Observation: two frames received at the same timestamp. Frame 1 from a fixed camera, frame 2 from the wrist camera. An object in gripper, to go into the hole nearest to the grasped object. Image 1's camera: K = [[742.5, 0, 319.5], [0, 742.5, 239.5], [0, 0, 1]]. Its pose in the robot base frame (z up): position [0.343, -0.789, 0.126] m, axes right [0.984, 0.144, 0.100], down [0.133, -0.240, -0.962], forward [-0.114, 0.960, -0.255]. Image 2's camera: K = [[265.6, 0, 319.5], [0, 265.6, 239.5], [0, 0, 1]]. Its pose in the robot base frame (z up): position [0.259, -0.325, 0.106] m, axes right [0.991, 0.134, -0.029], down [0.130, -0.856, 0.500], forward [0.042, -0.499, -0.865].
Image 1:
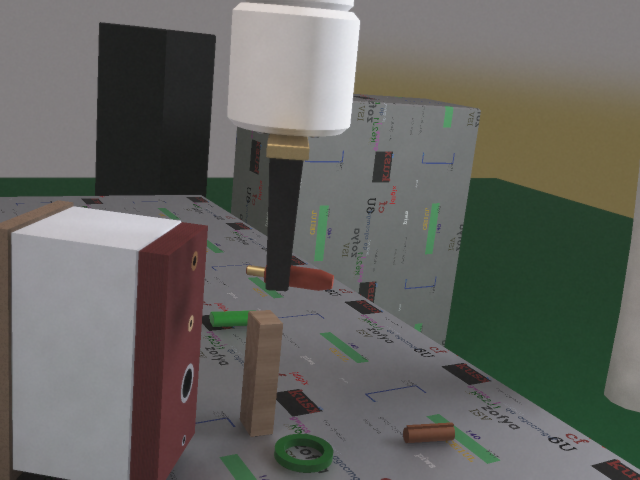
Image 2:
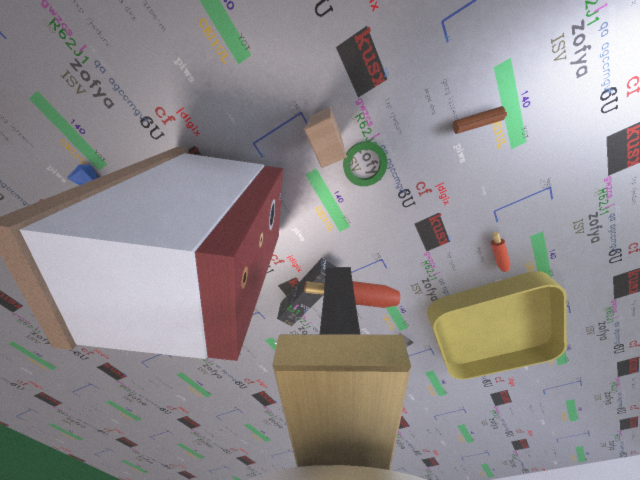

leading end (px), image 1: [246, 269]
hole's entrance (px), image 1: [194, 261]
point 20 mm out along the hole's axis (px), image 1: [229, 266]
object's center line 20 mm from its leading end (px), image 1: [282, 274]
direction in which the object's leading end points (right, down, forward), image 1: [-0.98, -0.14, 0.11]
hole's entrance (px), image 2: [244, 277]
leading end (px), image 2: [304, 286]
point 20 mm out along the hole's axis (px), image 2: [285, 282]
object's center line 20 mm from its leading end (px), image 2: [344, 291]
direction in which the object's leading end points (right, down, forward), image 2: [-0.99, -0.13, -0.05]
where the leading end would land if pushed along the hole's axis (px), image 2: [244, 279]
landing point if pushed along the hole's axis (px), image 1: [193, 262]
